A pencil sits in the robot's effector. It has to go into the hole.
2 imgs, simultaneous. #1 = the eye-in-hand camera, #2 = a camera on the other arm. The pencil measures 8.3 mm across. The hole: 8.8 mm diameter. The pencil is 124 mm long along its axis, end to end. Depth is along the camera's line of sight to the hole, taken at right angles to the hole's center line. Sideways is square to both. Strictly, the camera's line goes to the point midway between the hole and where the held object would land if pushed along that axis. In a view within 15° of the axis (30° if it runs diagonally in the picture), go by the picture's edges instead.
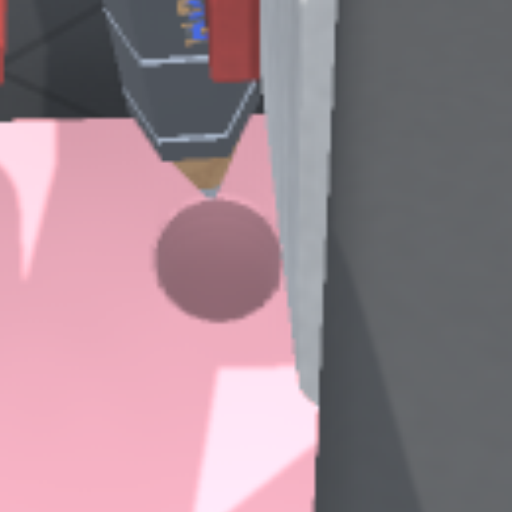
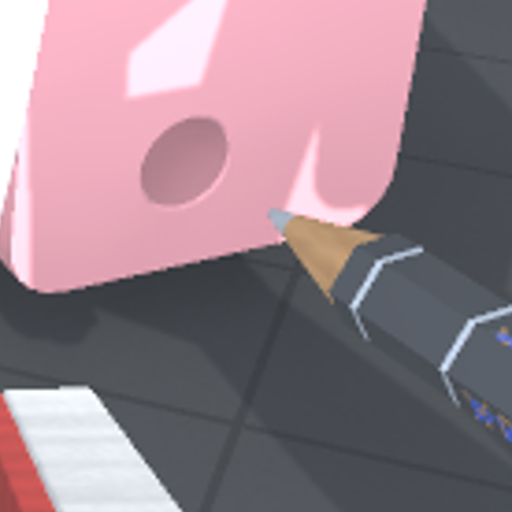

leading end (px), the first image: (210, 192)
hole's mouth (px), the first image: (218, 256)
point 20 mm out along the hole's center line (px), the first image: (218, 110)
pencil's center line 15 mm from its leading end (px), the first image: (189, 81)
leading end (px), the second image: (271, 212)
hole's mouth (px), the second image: (186, 164)
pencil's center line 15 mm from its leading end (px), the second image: (397, 296)
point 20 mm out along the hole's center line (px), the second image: (321, 277)
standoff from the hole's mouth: 12 mm
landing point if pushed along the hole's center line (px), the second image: (194, 148)
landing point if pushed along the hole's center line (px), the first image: (211, 276)

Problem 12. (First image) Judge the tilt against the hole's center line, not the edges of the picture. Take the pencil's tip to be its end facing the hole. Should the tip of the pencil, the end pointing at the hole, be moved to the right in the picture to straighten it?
No

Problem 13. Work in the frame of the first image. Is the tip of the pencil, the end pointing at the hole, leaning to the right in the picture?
Yes

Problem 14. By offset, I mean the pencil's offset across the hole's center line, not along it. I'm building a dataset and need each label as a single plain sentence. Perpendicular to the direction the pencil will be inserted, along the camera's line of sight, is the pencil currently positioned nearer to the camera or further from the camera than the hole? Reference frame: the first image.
It is positioned nearer to the camera.

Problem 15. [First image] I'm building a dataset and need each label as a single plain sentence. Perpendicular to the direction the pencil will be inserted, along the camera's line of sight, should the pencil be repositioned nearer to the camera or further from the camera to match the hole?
It should be repositioned further from the camera.

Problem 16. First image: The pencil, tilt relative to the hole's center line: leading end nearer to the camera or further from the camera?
further

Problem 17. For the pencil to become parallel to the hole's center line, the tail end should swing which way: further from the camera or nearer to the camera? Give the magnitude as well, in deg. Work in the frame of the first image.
further, 2 degrees
